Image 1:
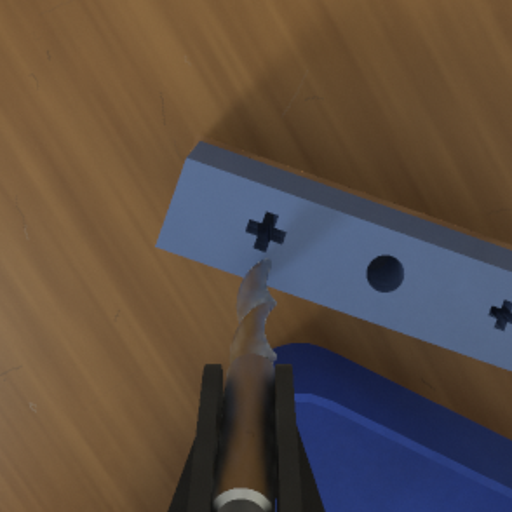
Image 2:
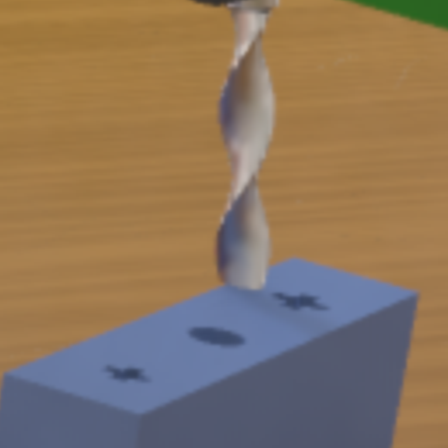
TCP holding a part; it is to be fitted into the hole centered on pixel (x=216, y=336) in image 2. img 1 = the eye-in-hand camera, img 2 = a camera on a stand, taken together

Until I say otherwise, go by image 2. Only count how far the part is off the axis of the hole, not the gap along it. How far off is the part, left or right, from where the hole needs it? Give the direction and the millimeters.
2.3 mm right

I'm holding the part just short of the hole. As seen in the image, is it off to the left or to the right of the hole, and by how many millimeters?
To the right, 2.3 mm

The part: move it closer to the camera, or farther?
Closer

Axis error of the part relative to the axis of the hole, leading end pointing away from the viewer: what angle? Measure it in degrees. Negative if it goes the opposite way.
-2

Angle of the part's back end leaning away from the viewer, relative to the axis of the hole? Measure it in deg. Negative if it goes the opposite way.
2
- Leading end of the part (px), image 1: x=258, y=273
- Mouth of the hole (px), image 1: x=385, y=273
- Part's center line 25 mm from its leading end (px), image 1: x=255, y=325
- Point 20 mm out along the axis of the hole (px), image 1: x=402, y=301
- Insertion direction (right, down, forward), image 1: [0.00, -0.05, 1.00]
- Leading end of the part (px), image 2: x=241, y=283
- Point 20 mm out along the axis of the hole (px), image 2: x=238, y=204
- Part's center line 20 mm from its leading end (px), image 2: x=245, y=154
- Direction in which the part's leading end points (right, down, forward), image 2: [-0.02, 0.97, 0.24]
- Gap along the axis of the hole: 0.7 mm
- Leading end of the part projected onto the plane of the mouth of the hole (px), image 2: x=240, y=287
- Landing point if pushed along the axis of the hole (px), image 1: x=258, y=272
